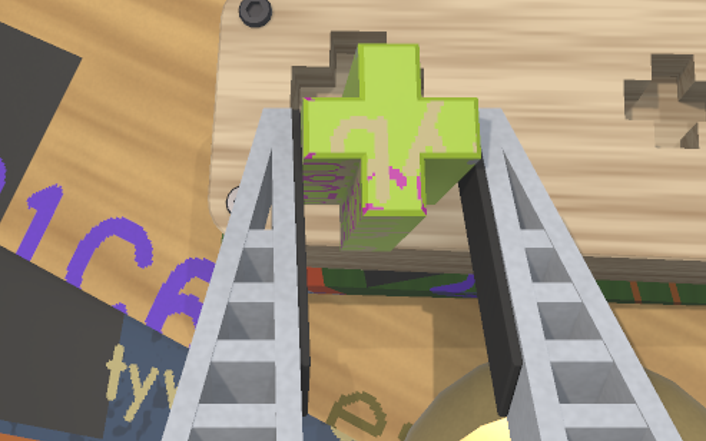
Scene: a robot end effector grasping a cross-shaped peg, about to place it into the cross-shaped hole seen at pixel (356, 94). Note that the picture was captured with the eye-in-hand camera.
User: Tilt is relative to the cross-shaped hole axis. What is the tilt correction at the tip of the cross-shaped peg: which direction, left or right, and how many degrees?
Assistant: Right, 8°
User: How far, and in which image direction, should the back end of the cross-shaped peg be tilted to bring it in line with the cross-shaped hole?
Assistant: 8° to the left
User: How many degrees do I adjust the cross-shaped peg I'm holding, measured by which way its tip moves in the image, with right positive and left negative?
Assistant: 8°
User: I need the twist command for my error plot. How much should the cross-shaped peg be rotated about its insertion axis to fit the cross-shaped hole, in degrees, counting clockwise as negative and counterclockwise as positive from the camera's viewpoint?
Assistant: -3°
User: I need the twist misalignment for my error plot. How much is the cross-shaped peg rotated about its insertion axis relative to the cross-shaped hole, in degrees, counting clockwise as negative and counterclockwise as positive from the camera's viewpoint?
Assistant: 3°
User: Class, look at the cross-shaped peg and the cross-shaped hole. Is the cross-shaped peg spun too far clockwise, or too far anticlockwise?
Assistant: anticlockwise
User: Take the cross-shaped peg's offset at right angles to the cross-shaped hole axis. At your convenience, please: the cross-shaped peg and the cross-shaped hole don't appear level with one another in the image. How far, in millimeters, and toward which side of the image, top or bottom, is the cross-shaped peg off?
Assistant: Toward the bottom, 16.9 mm
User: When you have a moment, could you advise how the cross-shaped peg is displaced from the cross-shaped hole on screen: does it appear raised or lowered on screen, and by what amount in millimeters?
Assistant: Lowered, 16.9 mm
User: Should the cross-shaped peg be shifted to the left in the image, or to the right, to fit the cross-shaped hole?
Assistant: It should be shifted to the left.
